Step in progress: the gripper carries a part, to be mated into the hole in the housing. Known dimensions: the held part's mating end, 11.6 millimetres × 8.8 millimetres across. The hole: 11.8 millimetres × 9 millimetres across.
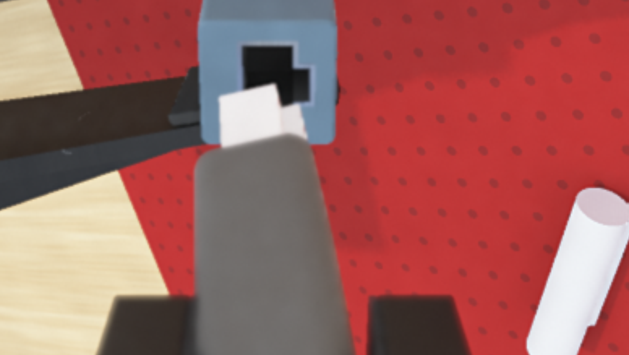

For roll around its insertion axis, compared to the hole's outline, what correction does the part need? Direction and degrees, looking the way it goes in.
Clockwise 12°

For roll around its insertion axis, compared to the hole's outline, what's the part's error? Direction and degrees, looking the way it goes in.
Counterclockwise 12°

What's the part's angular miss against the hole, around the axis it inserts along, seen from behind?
12 degrees counterclockwise

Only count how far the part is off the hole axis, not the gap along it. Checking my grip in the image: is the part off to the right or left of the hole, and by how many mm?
Left, 1.1 mm

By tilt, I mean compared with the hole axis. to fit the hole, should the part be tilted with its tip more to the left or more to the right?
right

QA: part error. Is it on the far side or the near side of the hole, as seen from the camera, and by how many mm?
Near side, 1.1 mm
